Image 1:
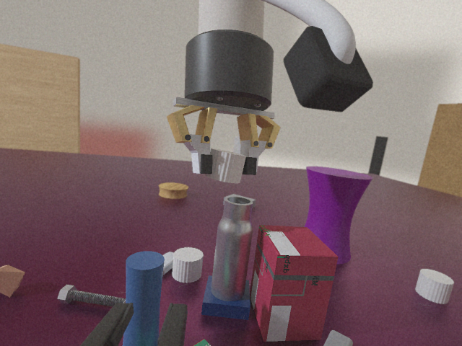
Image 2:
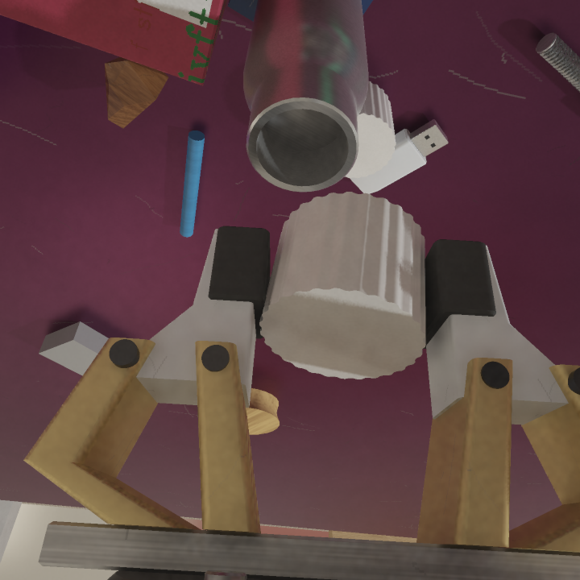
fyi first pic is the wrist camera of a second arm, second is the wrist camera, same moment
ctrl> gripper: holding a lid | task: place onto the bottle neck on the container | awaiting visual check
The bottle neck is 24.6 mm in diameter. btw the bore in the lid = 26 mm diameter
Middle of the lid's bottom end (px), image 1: (222, 178)
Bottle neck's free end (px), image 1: (238, 200)
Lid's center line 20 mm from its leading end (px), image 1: (227, 156)
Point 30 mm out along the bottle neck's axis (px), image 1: (243, 166)
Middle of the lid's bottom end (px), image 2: (351, 247)
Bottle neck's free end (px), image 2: (302, 150)
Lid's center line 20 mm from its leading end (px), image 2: (342, 322)
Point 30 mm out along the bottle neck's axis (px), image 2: (296, 253)
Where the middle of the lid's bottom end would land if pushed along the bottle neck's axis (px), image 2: (349, 196)
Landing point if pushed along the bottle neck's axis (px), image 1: (220, 196)
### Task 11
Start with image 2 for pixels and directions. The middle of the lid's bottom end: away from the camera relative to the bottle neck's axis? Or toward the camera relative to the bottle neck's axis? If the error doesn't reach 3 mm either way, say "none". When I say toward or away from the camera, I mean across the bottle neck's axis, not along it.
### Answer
Away
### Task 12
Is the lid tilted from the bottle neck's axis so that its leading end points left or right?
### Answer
Right
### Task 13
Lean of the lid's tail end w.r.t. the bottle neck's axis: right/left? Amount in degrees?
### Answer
Left, 7°
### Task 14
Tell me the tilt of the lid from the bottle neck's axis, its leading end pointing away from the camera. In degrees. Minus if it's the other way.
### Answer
1
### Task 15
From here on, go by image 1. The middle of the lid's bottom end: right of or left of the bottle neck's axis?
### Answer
Left
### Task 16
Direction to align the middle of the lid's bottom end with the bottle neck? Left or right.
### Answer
Right
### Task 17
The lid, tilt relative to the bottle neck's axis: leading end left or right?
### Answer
Left
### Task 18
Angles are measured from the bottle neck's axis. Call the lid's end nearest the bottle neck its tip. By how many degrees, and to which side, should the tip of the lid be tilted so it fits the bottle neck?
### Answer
6° to the right
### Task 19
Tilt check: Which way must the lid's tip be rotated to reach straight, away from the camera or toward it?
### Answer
The tip must be rotated 3° away from the camera.
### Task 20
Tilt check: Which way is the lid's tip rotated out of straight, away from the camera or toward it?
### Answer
The tip is rotated 3° toward the camera.
